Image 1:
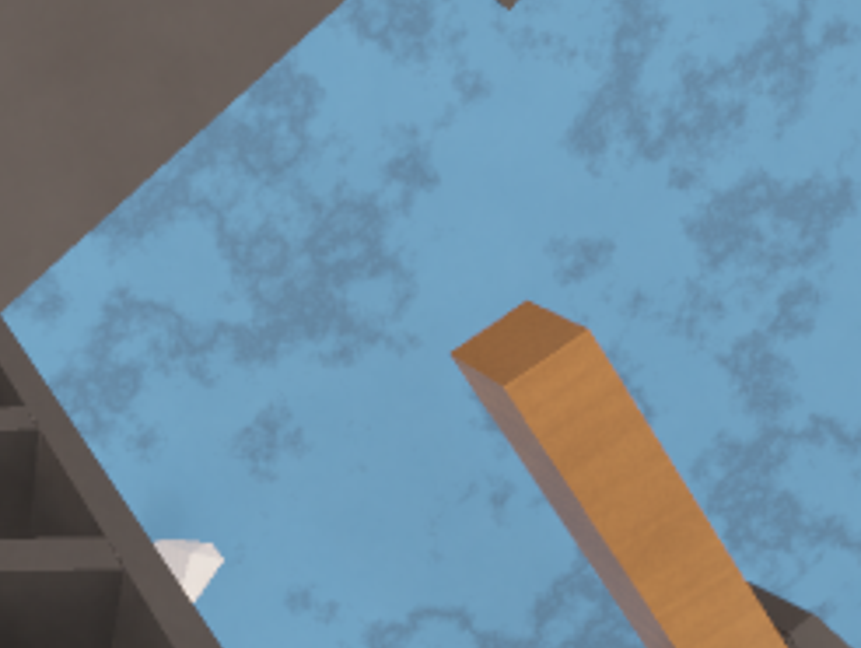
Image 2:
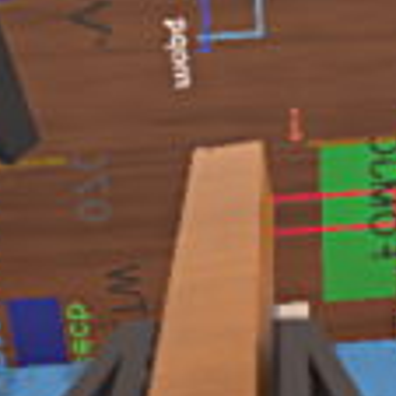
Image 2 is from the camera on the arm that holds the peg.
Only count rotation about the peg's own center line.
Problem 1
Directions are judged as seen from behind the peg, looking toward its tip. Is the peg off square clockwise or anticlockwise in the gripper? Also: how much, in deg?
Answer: 8 deg anticlockwise
